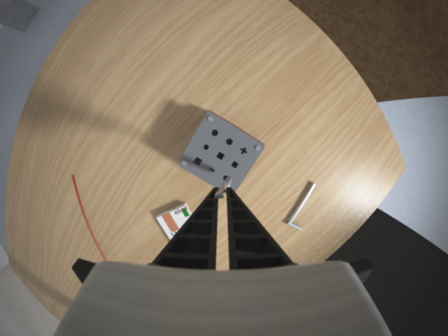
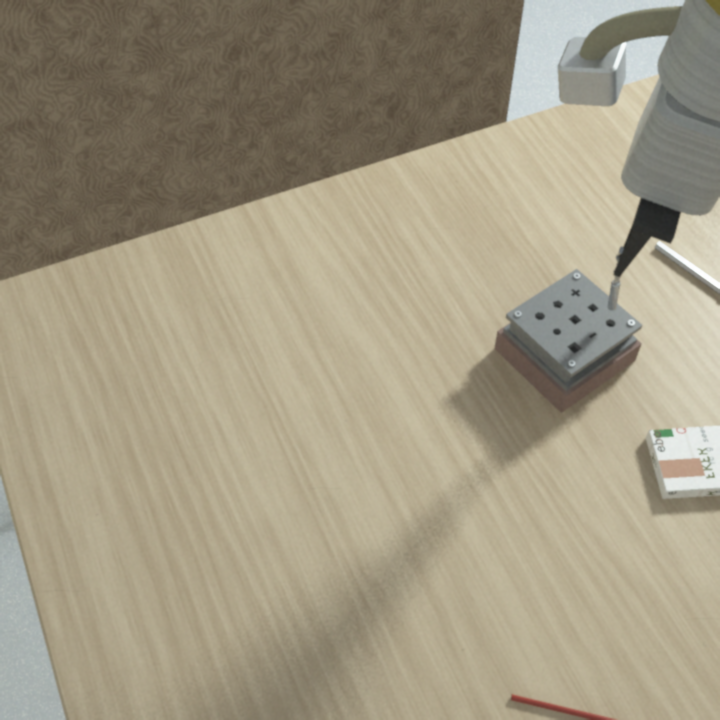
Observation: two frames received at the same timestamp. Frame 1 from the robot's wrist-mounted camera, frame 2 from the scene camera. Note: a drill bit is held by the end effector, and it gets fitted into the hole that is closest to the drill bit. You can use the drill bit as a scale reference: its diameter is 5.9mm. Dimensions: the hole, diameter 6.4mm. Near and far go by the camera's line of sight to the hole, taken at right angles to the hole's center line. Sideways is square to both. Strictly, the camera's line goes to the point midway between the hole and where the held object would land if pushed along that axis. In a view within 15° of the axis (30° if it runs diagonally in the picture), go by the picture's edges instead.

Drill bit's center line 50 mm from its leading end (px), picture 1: (221, 191)
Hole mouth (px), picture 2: (610, 323)
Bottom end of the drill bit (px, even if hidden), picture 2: (611, 307)
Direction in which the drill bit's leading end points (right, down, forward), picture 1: [0.13, -0.13, 0.98]
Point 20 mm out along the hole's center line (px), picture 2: (616, 304)
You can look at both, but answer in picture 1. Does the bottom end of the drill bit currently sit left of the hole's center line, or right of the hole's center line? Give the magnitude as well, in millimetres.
Right, 3 mm
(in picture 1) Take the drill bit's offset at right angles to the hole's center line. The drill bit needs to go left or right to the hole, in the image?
Left
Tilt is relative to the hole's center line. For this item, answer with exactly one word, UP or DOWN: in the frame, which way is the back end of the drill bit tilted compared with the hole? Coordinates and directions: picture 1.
UP
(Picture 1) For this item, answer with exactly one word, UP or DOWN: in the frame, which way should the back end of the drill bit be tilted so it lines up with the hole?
DOWN
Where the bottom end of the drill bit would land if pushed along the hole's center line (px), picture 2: (608, 318)
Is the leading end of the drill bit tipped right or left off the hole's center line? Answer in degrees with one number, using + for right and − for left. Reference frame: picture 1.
7
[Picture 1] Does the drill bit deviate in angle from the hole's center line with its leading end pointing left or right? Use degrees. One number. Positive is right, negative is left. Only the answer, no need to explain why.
7
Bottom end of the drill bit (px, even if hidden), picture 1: (229, 179)
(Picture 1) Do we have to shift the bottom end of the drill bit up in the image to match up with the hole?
No
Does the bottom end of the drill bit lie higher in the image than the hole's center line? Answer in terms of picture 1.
Yes
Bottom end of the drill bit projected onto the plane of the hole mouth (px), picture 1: (229, 176)
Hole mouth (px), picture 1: (226, 178)
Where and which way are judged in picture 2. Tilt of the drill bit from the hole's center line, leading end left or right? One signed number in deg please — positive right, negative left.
5
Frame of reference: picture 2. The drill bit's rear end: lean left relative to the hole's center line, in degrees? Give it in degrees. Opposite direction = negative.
5
